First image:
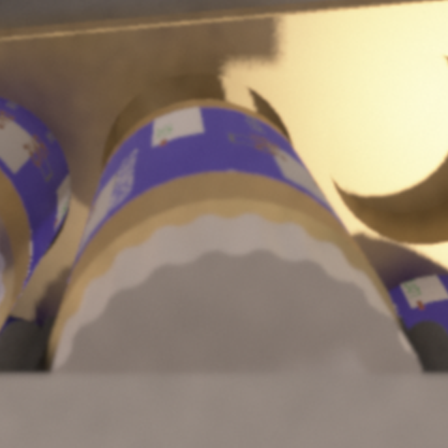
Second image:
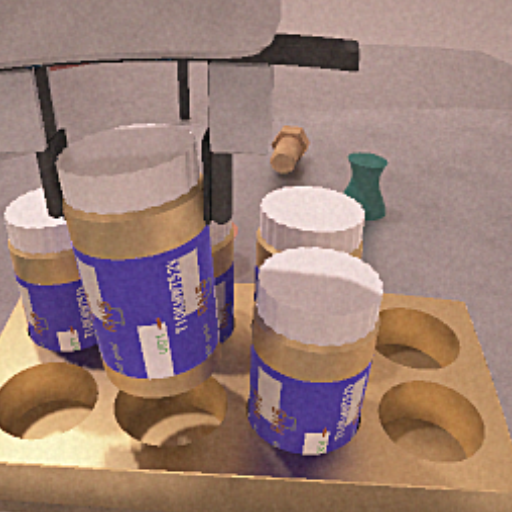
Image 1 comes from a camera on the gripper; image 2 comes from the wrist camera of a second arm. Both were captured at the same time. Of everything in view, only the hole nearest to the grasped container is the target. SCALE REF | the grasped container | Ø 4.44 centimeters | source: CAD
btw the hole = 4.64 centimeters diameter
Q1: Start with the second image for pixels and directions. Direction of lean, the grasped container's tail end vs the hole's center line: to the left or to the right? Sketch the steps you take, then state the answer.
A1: Leading end at [163, 360]
50 mm back along its center line: [142, 247]
If it were straight, that would be at [153, 246]
The difference has a component of 10.8 px to the left
At about 3.05 px/mm, that's 10.8 / 3.05 = 3.5 mm
Its tail end leans asin(3.5 / 50) = 4° that way, so its leading end points to the right
So: left
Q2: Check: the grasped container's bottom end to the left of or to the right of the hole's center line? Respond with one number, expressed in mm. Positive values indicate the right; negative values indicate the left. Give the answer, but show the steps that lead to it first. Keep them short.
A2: Leading end at [163, 360], hole at [170, 403]
Gap along the axis ≈ 22.1 mm
Pushed straight in, it lands at [166, 401]
Its miss has a component of 3.5 px to the left
Scale that way ≈ 2.47 px/mm
Offset = 3.5 / 2.47 = 1.4 mm
So: -1.4
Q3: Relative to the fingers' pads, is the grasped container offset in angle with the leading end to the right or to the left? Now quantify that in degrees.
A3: right, 4 deg
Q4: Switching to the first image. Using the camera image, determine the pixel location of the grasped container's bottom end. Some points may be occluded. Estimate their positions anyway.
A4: [203, 201]
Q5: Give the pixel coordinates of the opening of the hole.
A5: [199, 169]
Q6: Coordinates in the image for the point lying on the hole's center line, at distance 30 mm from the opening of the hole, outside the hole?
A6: [194, 211]
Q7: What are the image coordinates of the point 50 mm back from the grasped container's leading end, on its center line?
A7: [217, 302]
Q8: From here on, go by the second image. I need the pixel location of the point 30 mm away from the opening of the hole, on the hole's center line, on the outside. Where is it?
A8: [165, 345]
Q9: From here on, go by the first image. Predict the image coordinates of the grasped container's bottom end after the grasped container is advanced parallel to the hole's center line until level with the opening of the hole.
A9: [206, 172]
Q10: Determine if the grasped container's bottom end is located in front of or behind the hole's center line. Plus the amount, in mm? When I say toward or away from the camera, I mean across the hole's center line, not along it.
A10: behind, 0.5 mm
